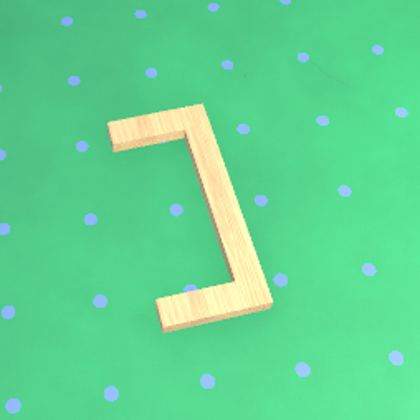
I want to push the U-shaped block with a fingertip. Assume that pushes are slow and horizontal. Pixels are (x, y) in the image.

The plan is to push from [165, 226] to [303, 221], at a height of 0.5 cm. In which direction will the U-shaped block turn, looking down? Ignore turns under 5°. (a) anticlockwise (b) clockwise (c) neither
a
